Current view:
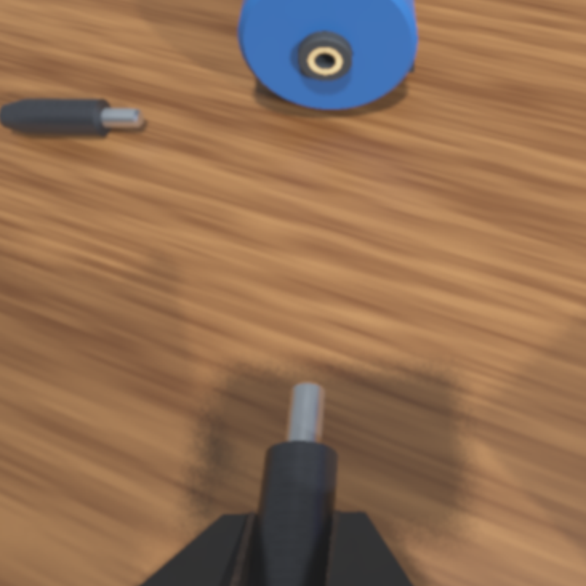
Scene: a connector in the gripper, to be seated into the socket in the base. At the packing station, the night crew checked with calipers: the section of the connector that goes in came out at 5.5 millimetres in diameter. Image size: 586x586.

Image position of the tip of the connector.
[308, 386]
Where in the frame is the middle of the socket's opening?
[325, 61]
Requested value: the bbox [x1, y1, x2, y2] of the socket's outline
[313, 52, 336, 69]
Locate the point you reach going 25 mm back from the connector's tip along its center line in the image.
[291, 562]
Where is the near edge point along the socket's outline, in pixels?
[325, 52]
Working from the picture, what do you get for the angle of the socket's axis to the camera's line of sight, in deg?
39 degrees
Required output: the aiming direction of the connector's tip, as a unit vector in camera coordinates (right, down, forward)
[-0.01, -0.69, 0.72]
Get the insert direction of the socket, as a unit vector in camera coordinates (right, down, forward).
[-0.05, -0.75, 0.66]
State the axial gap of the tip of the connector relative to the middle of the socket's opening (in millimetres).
88.8 mm
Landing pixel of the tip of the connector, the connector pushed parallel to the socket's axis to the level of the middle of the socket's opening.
[323, 47]
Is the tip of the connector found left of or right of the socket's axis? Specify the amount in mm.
Left, 0.6 mm
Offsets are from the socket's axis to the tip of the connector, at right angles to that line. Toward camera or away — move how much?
4.5 mm away from the camera.
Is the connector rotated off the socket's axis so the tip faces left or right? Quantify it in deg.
Right, 3 degrees
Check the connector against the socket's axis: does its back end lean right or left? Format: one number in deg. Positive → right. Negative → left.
-3
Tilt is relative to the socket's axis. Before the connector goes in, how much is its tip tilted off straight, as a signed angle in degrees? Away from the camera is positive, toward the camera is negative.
+5°
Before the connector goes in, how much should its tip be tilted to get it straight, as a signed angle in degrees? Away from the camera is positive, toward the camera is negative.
-5°
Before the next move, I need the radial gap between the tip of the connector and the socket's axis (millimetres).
4.5 mm
